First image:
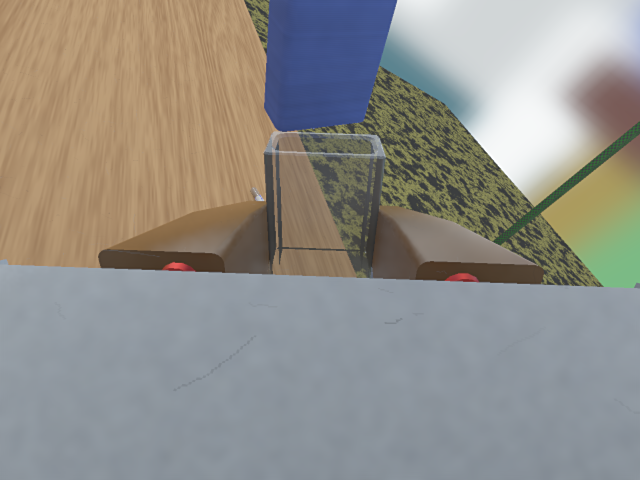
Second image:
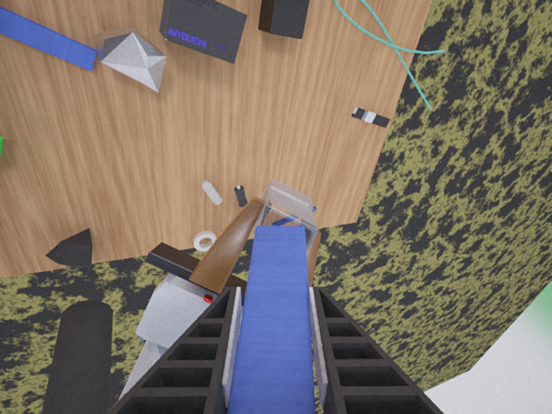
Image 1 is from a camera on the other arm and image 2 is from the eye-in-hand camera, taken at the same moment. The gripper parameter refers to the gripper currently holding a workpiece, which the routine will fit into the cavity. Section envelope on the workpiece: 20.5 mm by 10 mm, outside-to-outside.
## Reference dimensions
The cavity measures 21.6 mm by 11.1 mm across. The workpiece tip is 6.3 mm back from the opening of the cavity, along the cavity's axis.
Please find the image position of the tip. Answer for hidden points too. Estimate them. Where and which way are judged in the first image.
(314, 113)
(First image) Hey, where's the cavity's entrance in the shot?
(325, 142)
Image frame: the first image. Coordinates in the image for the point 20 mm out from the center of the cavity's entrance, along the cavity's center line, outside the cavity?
(328, 42)
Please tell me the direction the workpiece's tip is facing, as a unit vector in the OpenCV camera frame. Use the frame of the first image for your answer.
[-0.16, 0.63, 0.76]
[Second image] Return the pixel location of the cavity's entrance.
(285, 232)
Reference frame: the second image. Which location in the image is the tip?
(280, 234)
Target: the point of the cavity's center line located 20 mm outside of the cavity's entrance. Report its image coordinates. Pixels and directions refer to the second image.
(285, 250)
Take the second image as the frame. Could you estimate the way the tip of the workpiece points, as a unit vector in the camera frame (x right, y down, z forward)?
[0.04, -0.57, 0.82]
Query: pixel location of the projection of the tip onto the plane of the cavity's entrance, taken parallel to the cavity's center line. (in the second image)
(280, 229)
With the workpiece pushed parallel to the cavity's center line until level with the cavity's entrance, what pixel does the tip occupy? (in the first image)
(314, 142)
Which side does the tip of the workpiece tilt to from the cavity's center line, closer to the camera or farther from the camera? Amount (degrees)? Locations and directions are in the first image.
Farther, 18°
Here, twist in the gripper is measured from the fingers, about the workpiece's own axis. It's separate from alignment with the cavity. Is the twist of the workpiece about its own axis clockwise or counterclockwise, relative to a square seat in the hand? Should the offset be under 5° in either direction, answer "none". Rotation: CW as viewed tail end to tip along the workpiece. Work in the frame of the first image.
none
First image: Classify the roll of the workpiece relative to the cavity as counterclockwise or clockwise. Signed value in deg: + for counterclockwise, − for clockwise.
27
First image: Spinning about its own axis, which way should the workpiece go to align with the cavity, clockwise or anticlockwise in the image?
It should go clockwise.
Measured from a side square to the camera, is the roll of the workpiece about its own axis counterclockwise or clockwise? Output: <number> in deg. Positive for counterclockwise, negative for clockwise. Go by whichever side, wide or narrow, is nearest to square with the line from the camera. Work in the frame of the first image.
29
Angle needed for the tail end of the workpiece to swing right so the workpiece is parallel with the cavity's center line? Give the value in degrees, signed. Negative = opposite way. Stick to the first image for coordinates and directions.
-8
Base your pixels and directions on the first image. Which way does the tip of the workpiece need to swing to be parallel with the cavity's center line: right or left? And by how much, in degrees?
Right, 8°
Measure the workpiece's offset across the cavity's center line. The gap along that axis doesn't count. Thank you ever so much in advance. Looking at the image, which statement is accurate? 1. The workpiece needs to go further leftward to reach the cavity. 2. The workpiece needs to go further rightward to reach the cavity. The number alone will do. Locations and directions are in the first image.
2
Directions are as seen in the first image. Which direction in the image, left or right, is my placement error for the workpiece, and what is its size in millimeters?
Left, 2.4 mm
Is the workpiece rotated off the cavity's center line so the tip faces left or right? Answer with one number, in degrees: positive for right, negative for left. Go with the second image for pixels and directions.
0
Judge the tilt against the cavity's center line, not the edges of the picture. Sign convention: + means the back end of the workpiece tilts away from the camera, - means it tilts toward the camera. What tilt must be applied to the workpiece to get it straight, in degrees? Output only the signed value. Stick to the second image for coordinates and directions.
-19
